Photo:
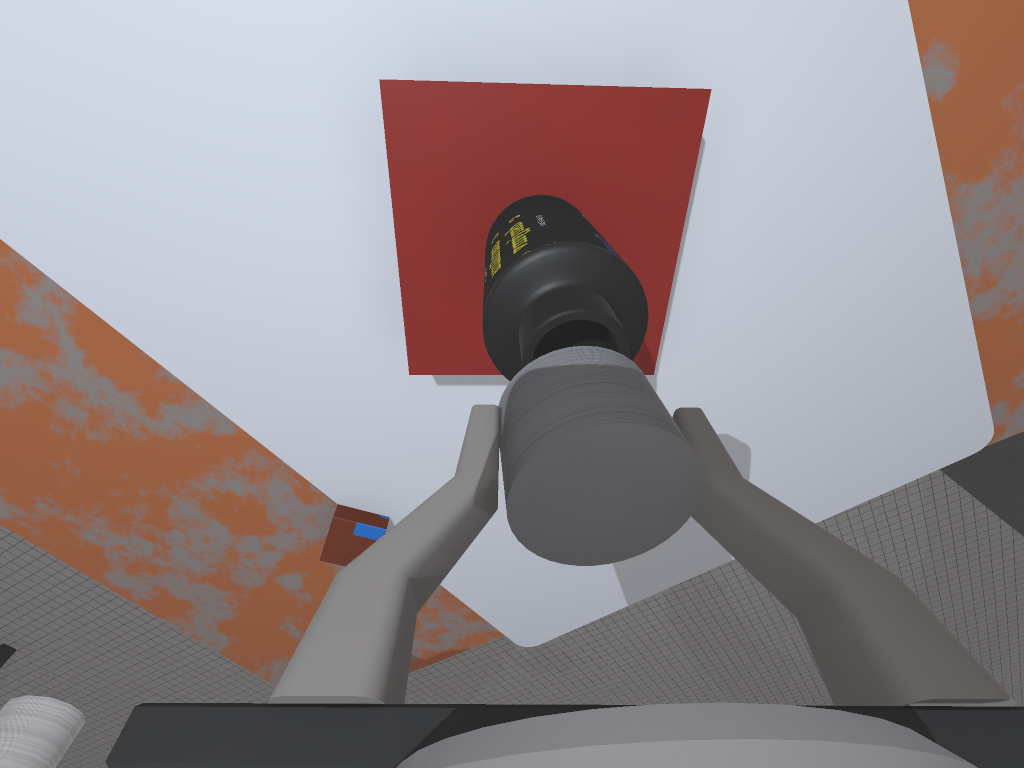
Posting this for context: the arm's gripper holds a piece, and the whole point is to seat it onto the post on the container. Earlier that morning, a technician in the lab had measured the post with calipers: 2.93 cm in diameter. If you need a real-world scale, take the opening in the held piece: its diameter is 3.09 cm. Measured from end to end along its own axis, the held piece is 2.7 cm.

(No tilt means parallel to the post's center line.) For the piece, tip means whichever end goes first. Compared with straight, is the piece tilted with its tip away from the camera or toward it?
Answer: It's tilted with its tip toward the camera.
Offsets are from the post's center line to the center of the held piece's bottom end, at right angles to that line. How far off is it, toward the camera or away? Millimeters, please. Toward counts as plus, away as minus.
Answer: -0.7 mm
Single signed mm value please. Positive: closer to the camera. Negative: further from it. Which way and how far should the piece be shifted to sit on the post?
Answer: 0.7
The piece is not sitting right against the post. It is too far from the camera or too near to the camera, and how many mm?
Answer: Too far from the camera, by 0.7 mm.
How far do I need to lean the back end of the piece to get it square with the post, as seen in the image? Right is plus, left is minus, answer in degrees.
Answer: -2°
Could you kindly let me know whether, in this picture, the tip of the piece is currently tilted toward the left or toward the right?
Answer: The tip is tilted toward the left.
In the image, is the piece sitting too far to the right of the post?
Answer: No
